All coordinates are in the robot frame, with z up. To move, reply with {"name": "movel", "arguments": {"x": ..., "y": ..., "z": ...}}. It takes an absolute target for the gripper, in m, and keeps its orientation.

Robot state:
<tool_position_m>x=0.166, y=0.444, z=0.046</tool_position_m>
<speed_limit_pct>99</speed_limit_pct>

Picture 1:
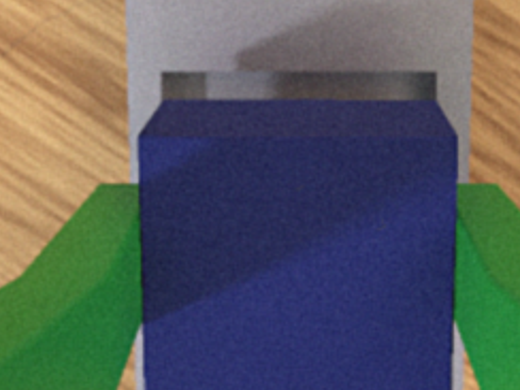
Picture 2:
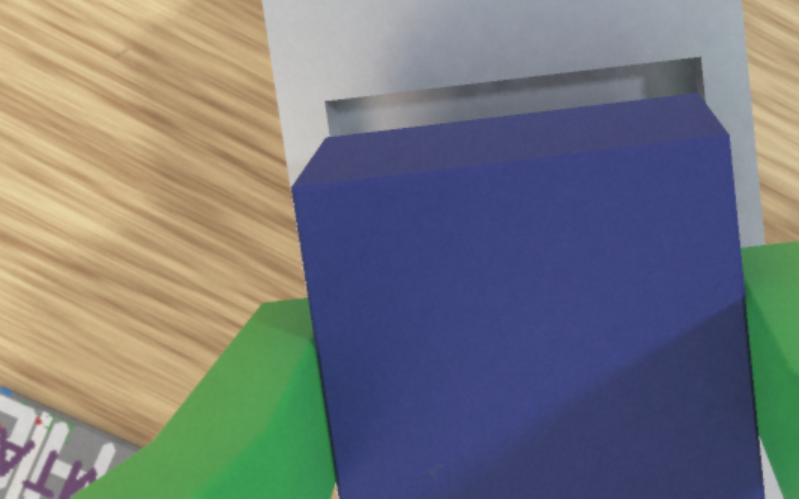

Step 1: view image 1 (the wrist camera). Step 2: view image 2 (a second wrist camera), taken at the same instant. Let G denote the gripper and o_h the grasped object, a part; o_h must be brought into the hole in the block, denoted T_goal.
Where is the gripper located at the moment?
x=0.166, y=0.444, z=0.046
